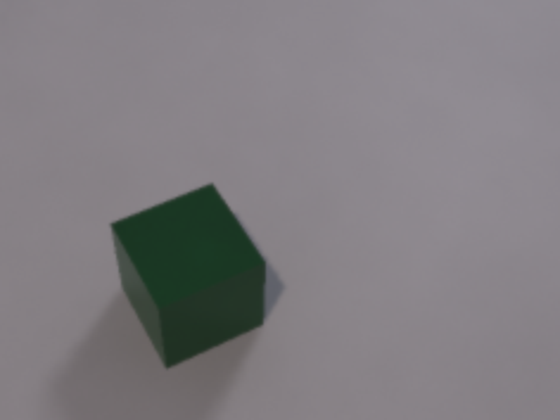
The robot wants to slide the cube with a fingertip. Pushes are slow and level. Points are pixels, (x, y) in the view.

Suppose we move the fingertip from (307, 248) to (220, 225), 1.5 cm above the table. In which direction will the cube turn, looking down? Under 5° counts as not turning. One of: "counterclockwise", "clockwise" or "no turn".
counterclockwise

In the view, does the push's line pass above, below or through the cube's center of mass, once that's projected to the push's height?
Above it

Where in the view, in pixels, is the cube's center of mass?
(189, 275)

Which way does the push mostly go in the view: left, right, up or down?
left
